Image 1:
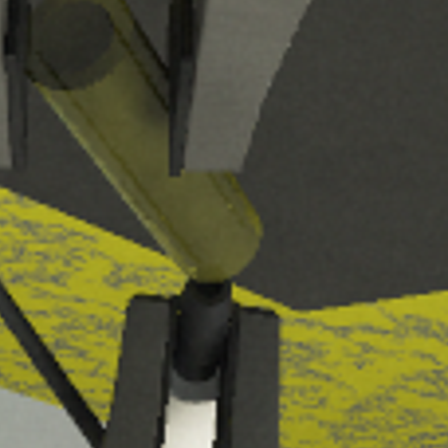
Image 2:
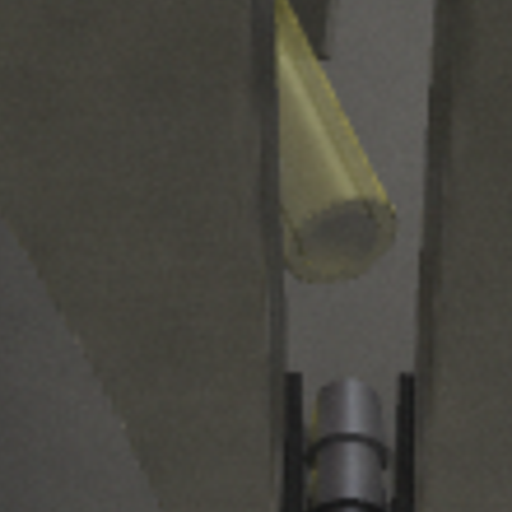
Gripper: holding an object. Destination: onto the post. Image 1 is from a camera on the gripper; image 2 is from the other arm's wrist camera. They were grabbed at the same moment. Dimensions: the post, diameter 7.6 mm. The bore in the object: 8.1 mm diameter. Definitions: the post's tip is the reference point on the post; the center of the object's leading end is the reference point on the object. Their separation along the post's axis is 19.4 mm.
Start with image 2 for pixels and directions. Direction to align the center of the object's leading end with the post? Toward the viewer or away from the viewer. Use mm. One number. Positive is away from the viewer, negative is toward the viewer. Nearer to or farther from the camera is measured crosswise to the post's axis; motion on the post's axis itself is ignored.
1.4
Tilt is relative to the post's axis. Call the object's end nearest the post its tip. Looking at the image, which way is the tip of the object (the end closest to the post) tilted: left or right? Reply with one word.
right
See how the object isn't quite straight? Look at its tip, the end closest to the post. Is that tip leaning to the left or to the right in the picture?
Right
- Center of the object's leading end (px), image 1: (214, 236)
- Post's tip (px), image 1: (209, 284)
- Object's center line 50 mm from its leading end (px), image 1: (79, 42)
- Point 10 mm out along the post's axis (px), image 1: (214, 256)
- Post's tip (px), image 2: (347, 400)
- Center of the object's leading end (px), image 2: (341, 242)
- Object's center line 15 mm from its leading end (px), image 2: (293, 142)
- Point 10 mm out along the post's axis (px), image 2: (347, 322)
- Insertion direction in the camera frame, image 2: [0.01, 0.80, -0.60]
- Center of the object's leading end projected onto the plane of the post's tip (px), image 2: (341, 390)
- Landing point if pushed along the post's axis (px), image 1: (204, 294)
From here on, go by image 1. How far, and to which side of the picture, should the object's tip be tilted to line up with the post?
19° to the left
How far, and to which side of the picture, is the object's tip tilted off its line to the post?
19° to the right
